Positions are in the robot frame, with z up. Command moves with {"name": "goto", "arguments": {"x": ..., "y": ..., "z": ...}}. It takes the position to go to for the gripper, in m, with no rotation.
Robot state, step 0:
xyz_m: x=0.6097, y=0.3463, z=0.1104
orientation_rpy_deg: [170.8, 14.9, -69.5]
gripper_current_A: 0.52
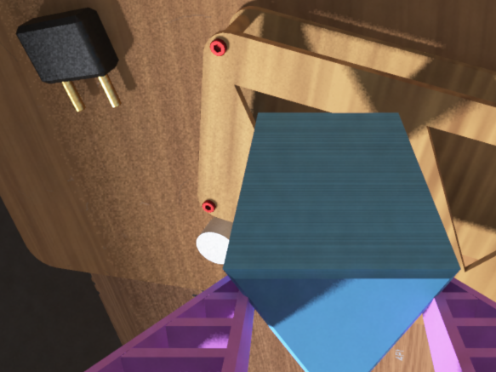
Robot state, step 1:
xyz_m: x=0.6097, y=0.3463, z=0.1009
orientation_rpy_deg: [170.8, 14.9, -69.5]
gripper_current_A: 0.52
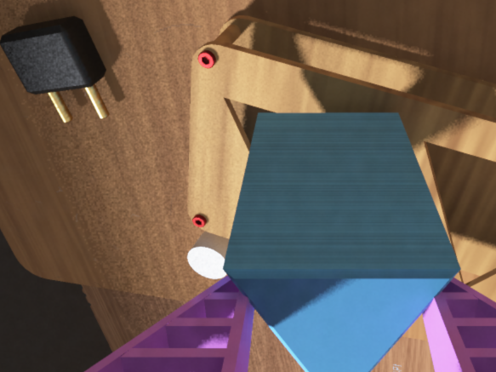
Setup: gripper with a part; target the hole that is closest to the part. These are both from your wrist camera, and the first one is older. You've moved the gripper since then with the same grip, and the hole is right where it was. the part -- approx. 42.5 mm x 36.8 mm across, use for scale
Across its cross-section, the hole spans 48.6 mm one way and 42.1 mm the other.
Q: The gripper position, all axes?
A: x=0.6097, y=0.3463, z=0.1009

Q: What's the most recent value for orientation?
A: [170.8, 14.9, -69.5]

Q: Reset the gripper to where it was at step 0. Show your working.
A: Now at x=0.6097, y=0.3463, z=0.1009
Move by x=0.0000, y=0.0000, z=0.0095
x: 0.6097 + 0.0000 = 0.6097
y: 0.3463 + 0.0000 = 0.3463
z: 0.1009 + 0.0095 = 0.1104
Answer: {"name": "goto", "arguments": {"x": 0.6097, "y": 0.3463, "z": 0.1104}}
